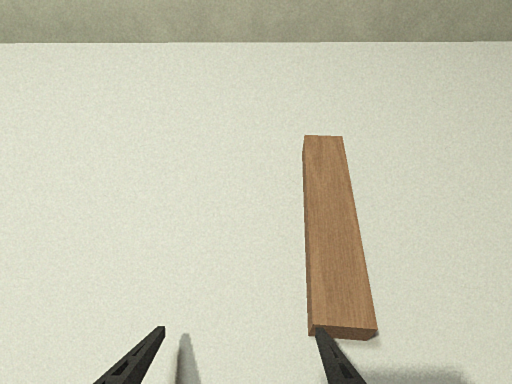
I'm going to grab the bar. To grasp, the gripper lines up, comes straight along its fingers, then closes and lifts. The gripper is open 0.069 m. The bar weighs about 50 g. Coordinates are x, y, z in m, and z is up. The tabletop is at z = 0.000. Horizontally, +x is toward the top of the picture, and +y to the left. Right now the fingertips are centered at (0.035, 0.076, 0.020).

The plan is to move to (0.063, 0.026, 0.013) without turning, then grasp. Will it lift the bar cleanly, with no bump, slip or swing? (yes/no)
yes
